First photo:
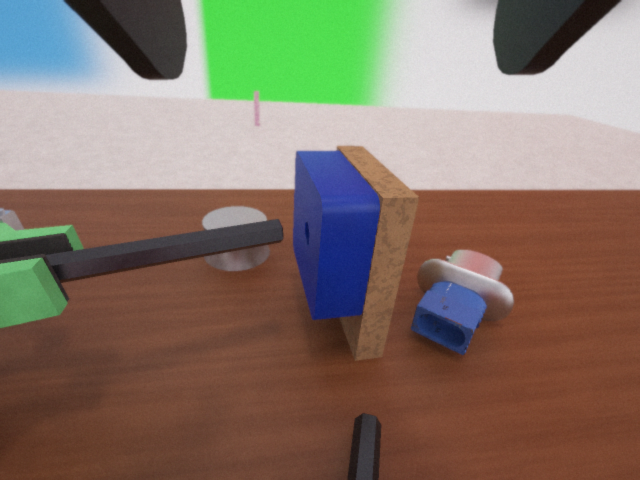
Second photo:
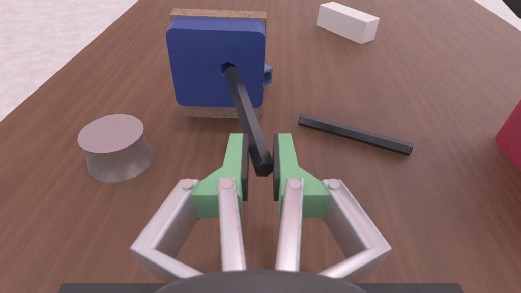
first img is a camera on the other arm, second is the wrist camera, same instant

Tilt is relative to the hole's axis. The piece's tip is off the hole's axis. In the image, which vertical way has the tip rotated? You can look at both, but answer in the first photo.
Up
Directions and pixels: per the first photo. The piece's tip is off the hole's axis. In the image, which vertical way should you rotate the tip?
Down
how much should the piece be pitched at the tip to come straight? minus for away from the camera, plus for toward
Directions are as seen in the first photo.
+11.2°
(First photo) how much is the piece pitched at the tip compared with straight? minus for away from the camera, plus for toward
-11.2°
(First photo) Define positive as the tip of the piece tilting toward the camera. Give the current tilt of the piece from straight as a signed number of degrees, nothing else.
-11.2
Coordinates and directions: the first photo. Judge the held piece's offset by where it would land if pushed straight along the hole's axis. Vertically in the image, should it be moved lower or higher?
Lower
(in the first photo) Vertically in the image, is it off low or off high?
High
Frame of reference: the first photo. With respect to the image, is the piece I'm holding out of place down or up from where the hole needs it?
up
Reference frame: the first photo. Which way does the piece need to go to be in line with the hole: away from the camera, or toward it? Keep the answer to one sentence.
It needs to go away from the camera.
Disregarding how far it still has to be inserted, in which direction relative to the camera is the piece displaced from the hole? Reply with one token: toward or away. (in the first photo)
toward
